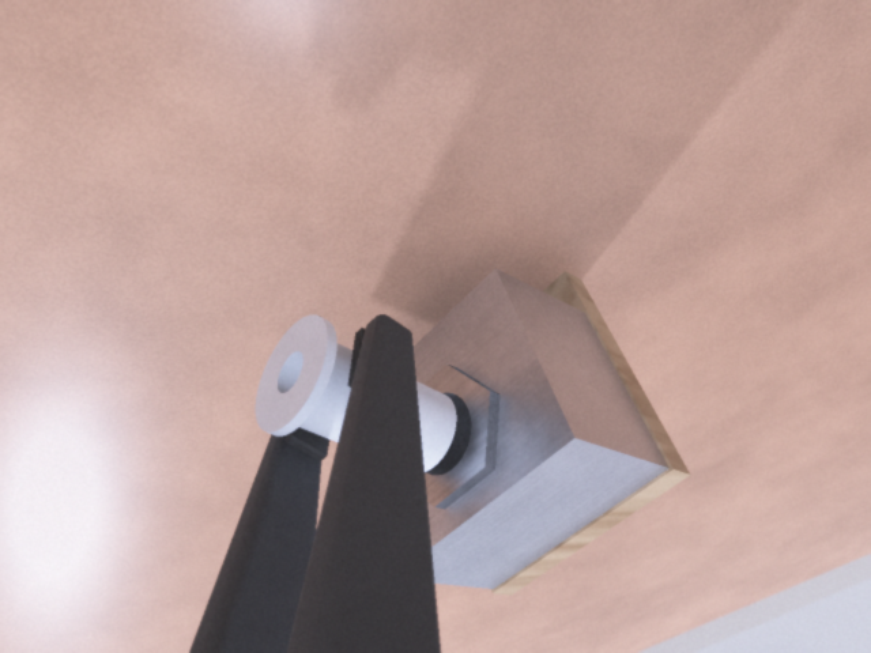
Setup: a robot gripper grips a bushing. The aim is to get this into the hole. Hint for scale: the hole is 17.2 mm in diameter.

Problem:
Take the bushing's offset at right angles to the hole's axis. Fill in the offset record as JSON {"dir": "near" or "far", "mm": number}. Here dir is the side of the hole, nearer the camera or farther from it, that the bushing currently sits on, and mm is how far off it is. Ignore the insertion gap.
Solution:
{"dir": "far", "mm": 1}
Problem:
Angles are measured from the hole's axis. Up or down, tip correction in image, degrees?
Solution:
Up 7°
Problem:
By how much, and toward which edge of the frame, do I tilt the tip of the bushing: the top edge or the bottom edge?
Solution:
7° toward the top edge
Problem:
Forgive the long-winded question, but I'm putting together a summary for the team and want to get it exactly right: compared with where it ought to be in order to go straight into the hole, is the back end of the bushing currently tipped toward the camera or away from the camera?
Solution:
Away
